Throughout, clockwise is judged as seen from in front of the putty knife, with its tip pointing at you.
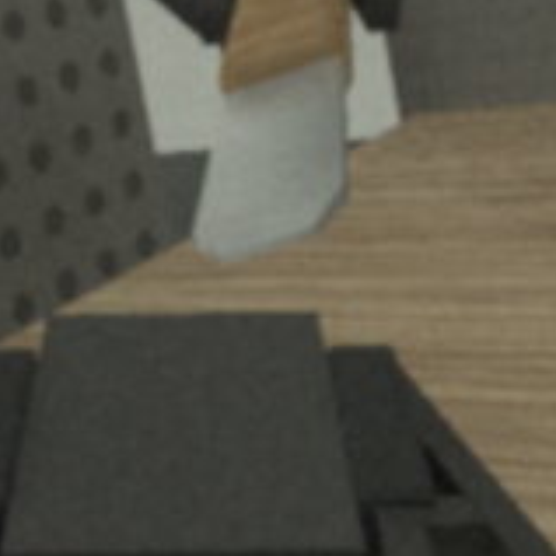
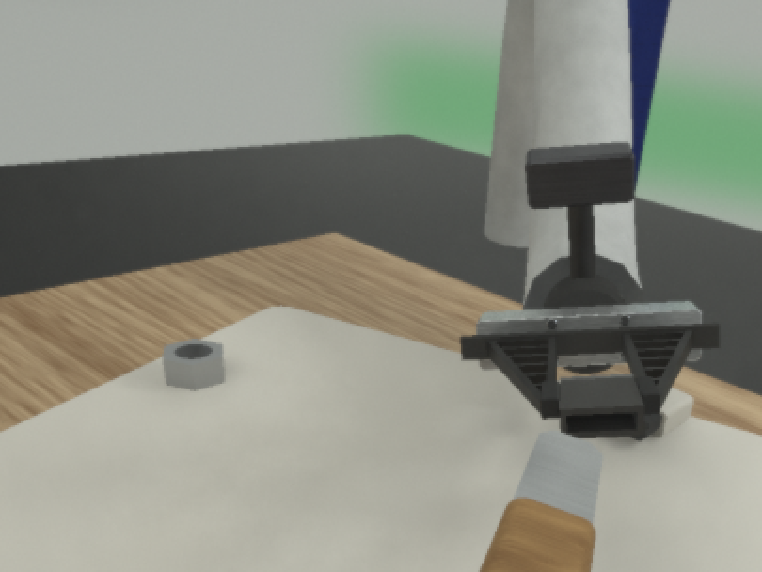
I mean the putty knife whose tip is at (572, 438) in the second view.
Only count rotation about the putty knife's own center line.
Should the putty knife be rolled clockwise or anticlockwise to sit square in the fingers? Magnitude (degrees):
18° clockwise
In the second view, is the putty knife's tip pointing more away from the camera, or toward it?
Away
